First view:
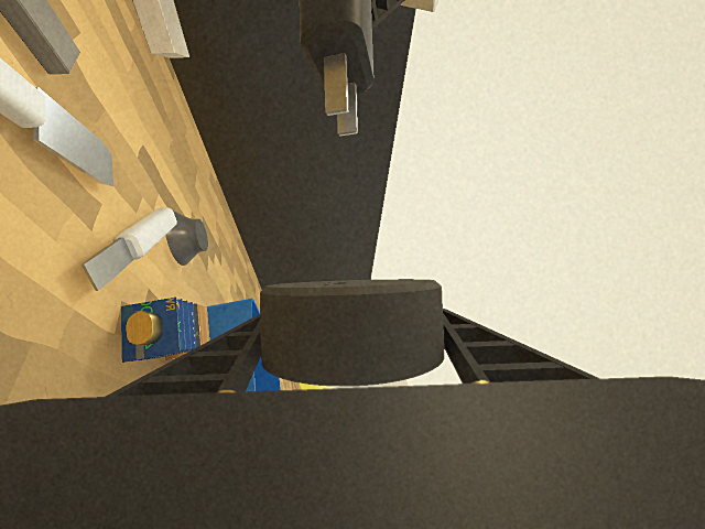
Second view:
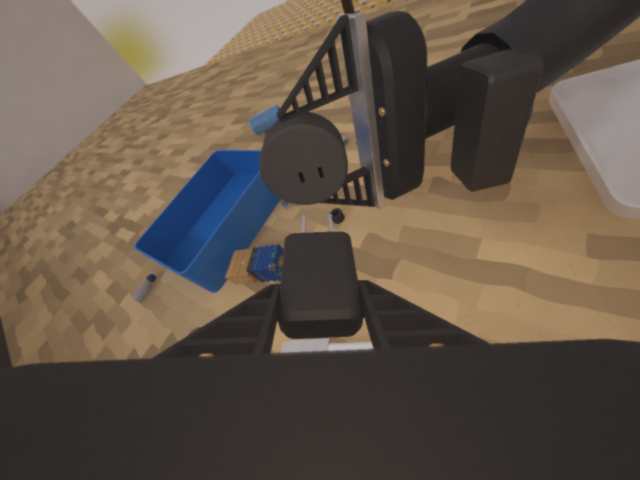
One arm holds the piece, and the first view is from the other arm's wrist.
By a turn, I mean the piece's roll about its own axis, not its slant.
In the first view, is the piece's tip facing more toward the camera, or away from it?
toward
